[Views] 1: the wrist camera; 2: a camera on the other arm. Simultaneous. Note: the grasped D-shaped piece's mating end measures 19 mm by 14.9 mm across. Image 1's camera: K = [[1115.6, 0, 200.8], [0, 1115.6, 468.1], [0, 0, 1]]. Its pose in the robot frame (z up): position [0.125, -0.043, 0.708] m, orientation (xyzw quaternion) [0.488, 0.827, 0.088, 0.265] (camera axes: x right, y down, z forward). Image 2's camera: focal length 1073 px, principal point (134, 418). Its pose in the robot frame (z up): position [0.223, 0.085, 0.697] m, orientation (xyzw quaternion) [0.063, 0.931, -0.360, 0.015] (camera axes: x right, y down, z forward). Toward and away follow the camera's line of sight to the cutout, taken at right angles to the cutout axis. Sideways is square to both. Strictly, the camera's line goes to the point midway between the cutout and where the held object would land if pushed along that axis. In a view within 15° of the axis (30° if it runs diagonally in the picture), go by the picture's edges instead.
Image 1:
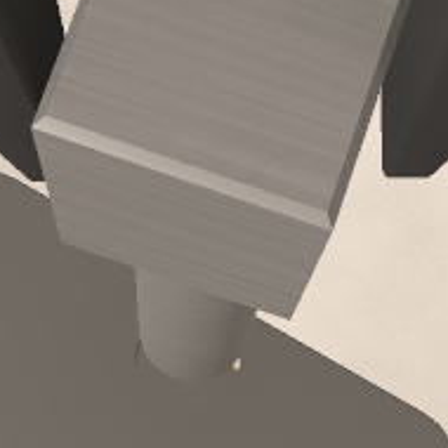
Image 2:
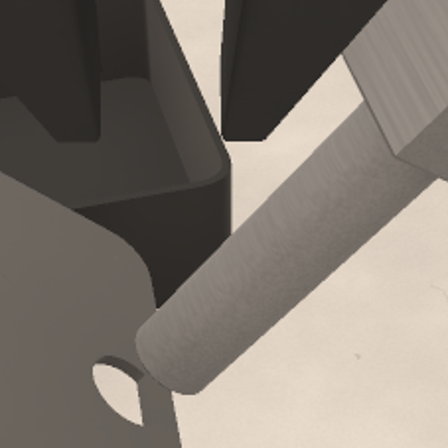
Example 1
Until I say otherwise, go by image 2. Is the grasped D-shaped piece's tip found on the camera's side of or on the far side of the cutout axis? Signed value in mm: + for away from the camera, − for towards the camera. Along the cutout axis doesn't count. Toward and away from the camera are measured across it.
0.8
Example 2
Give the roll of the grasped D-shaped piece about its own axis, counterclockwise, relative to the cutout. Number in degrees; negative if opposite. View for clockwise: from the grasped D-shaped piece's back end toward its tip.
13
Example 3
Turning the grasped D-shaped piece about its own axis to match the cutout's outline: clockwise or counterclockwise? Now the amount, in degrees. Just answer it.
Clockwise, 13°
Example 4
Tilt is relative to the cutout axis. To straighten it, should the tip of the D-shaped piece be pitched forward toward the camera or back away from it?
The tip should be pitched forward toward the camera.
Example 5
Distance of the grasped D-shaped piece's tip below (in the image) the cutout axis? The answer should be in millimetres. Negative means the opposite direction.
1.7
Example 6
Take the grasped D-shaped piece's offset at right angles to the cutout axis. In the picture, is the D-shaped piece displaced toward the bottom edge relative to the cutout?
Yes
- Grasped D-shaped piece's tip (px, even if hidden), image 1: (193, 330)
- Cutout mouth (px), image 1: (187, 358)
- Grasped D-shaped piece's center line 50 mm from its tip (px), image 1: (205, 238)
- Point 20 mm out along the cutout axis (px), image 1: (185, 322)
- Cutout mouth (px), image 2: (128, 390)
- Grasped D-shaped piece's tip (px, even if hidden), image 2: (168, 361)
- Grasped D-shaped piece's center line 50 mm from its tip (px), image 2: (326, 210)
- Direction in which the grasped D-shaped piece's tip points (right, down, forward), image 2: [-0.57, 0.54, 0.62]
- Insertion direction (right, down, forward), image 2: [-0.60, 0.59, 0.54]
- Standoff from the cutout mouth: 11.8 mm
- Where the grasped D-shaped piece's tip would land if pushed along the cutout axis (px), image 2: (135, 394)
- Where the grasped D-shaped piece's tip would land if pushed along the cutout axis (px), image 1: (194, 350)
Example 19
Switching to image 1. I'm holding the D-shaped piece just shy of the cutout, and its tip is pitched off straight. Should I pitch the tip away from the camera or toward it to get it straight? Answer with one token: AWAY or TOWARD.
TOWARD
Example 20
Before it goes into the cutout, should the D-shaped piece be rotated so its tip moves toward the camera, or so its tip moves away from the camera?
It should be rotated so its tip moves toward the camera.
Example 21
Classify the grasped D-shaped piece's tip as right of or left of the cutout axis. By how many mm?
Right, 1.3 mm
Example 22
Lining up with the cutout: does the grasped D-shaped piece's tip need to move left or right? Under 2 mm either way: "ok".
ok
